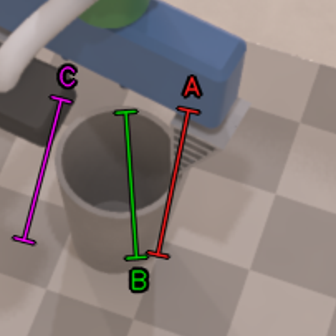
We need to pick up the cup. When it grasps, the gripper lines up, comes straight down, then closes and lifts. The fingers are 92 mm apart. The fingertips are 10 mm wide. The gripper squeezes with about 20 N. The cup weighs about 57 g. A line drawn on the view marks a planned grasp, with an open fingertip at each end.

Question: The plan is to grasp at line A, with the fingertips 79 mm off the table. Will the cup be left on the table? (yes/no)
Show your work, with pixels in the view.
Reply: Open fingertips: [157, 254] and [188, 110]
Way in: clear.
The fingers overlap it by 13 mm from their tips.
They meet a corner or a slope.
That's too steep for friction to hold.
Answer: yes
